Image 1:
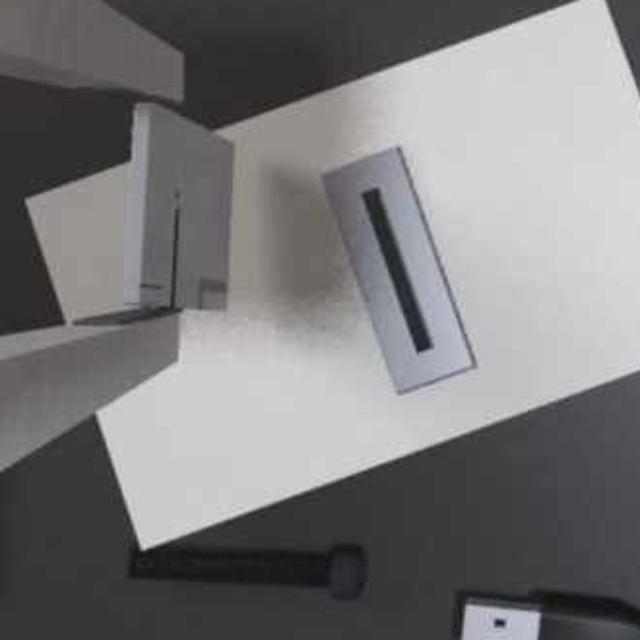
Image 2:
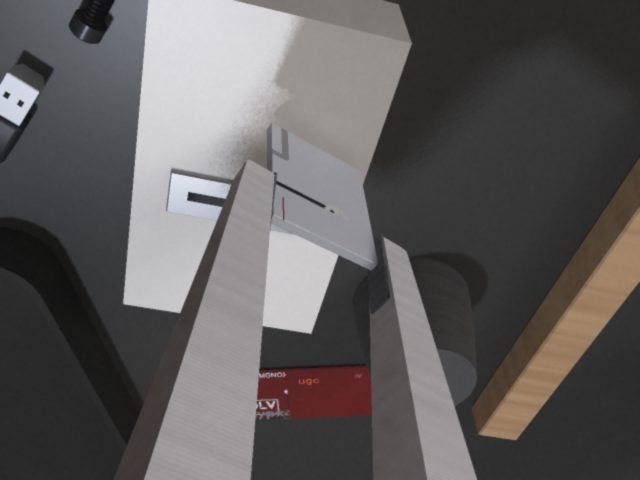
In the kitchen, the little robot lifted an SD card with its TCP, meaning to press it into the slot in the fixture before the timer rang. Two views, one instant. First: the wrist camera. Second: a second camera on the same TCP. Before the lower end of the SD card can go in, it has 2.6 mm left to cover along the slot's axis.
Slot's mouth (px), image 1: [397, 270]
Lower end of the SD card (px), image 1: [223, 226]
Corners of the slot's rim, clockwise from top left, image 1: [360, 193], [378, 186], [434, 347], [416, 354]
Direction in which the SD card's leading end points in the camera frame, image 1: [0.00, 0.12, 0.99]
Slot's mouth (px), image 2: [238, 205]
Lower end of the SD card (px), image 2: [314, 150]
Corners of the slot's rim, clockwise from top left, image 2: [188, 191], [288, 210], [286, 219], [186, 200]
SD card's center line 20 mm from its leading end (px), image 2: [320, 205]
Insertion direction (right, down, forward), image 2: [-0.02, -0.62, 0.78]
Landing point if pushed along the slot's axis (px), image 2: [314, 144]
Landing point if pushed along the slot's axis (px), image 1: [229, 226]
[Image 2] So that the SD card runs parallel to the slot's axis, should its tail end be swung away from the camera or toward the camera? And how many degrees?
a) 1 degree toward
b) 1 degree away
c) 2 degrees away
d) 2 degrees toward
d
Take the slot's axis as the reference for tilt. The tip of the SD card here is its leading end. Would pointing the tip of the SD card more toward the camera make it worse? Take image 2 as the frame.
Yes
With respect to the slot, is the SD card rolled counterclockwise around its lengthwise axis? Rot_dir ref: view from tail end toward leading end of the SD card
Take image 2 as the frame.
No
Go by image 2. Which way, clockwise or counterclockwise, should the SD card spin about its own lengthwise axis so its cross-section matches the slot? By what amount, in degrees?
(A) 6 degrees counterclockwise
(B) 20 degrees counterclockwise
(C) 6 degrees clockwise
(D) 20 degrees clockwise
B
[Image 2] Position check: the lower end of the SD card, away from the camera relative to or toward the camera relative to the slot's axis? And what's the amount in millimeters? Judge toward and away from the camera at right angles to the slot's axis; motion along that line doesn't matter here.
Toward, 19 mm
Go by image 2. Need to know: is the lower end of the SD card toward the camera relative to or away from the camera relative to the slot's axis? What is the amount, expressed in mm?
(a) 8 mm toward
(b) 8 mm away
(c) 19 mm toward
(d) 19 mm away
c
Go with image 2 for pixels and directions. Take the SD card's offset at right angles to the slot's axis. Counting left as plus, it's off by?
-17 mm
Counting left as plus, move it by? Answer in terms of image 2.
17 mm
